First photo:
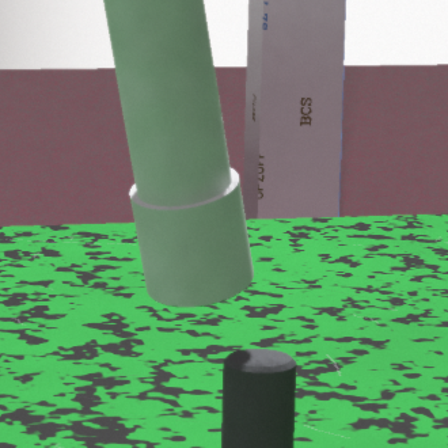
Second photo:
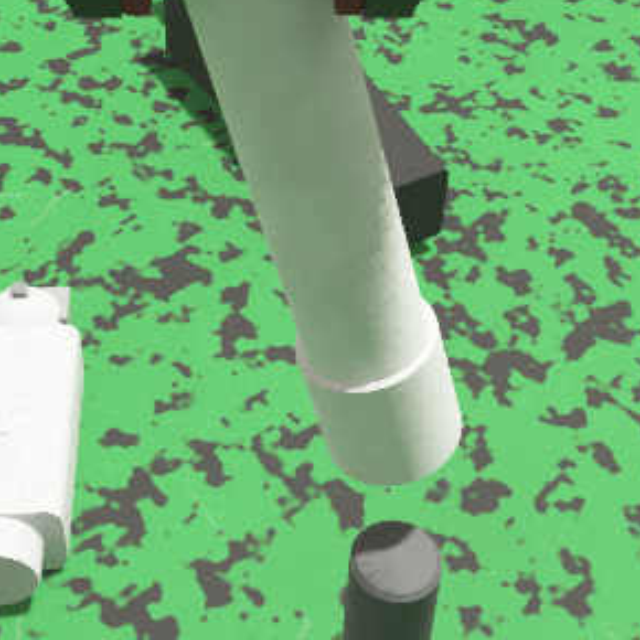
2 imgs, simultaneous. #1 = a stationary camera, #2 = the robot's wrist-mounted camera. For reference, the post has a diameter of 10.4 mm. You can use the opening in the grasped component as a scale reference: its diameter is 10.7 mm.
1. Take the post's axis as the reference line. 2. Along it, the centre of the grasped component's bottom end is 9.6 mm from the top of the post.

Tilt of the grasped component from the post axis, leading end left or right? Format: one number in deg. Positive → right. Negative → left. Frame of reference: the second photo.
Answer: 16
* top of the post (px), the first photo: [259, 357]
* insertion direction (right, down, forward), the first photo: [-0.02, 0.98, 0.18]
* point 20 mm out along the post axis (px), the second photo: [411, 443]
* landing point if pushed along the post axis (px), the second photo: [387, 483]
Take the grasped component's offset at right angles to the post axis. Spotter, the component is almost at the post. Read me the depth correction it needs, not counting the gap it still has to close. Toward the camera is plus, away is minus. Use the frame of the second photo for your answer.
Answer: +9.5 mm
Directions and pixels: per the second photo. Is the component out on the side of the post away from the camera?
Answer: Yes
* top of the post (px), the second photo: [396, 556]
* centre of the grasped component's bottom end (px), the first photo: [200, 282]
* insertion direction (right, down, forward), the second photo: [0.00, 0.80, 0.61]
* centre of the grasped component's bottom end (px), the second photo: [393, 431]
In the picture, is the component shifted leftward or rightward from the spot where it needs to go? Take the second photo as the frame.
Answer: It's shifted leftward.
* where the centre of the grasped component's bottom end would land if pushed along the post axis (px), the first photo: [199, 347]
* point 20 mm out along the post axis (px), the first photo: [263, 219]
